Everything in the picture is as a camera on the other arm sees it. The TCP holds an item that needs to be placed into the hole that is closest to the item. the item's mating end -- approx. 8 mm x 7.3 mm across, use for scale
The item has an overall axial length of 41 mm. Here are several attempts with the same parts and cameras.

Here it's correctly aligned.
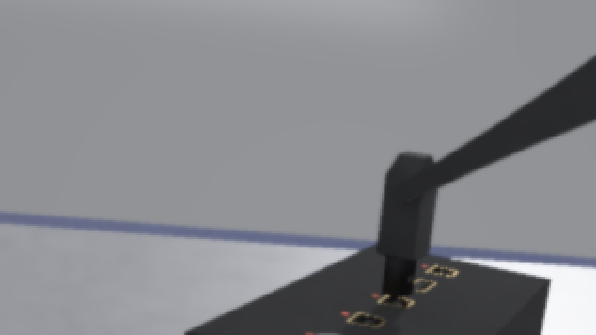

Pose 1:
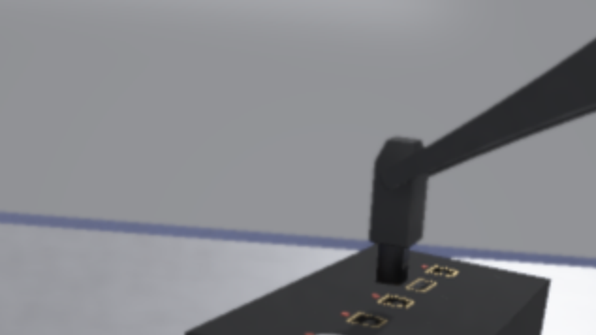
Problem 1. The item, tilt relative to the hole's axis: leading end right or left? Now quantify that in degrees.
right, 2°
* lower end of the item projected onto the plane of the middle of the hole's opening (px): (389, 303)

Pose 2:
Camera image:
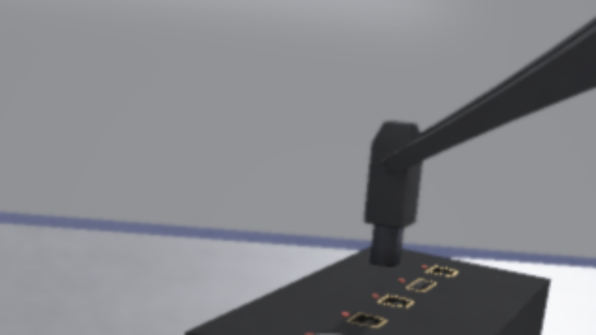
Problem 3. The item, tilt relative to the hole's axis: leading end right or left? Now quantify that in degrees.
right, 1°
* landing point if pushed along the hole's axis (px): (381, 298)
